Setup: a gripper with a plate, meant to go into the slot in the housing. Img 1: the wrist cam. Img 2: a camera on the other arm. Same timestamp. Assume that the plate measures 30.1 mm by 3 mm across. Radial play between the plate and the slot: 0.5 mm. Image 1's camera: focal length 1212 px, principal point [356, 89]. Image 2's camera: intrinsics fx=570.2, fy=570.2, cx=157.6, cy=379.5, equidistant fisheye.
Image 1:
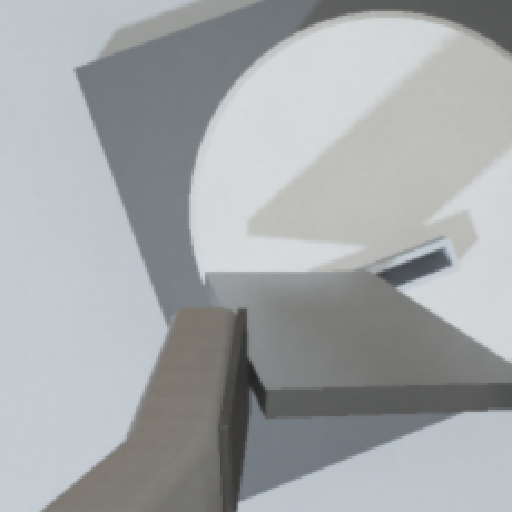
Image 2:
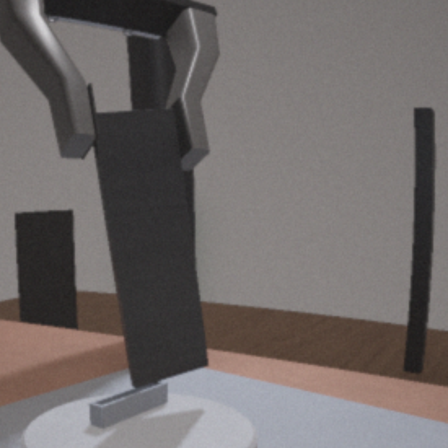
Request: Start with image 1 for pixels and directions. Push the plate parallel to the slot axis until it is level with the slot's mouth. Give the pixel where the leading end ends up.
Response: [287, 277]
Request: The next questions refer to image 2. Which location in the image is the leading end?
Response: [171, 376]
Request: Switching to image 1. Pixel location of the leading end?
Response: [287, 279]
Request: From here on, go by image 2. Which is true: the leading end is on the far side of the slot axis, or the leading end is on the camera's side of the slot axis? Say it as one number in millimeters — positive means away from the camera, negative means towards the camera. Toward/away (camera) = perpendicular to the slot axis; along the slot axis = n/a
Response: +6
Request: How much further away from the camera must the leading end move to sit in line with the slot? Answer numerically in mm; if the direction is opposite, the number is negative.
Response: -6
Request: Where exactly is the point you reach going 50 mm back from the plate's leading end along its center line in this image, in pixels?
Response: [150, 234]
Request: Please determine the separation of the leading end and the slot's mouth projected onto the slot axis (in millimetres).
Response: 4 mm
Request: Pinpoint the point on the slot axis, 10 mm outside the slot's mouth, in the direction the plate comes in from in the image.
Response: [129, 364]
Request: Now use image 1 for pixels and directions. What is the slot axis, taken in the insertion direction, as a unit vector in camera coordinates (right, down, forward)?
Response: [-0.08, 0.08, 0.99]
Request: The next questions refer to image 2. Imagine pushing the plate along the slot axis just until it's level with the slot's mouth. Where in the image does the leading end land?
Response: [171, 386]
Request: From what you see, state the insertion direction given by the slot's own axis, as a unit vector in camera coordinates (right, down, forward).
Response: [0.01, 0.96, 0.29]
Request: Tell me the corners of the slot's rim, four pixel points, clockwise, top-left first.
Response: [93, 402], [155, 380], [163, 382], [102, 405]
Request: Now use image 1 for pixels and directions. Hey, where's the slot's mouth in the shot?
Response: [372, 285]
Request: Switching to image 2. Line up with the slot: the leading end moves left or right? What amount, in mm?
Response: left, 15 mm
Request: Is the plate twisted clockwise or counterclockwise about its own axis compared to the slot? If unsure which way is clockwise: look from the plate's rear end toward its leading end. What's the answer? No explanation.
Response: clockwise
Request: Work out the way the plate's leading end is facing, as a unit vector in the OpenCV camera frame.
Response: [0.14, 0.94, 0.29]
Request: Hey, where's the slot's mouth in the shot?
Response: [130, 392]
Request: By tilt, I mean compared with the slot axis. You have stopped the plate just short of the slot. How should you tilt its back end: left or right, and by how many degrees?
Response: Right, 8°
